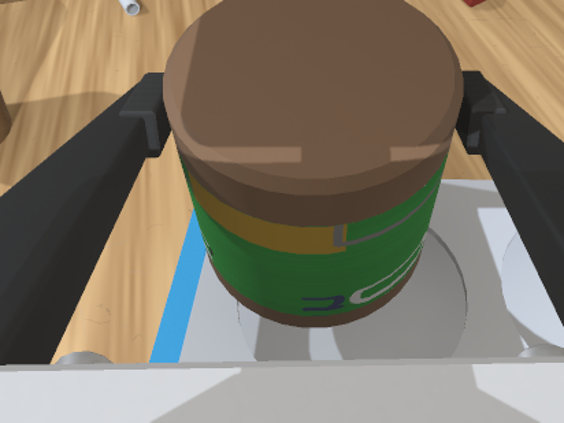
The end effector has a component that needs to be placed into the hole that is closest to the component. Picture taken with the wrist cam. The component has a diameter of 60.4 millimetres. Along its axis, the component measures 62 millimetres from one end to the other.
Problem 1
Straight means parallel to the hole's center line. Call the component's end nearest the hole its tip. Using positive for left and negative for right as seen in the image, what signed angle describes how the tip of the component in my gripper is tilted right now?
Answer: 2.7°
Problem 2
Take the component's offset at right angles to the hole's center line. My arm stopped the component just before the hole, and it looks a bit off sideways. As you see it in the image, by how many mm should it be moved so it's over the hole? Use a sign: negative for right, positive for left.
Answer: -9 mm
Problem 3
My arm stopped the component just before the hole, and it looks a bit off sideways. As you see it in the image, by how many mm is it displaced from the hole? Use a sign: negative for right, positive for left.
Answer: +9 mm
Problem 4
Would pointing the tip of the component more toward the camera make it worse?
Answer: No
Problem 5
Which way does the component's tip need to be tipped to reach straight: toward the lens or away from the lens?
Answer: Toward the lens, by 7.8°.
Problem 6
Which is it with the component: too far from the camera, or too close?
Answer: Too far from the camera, 15 mm.
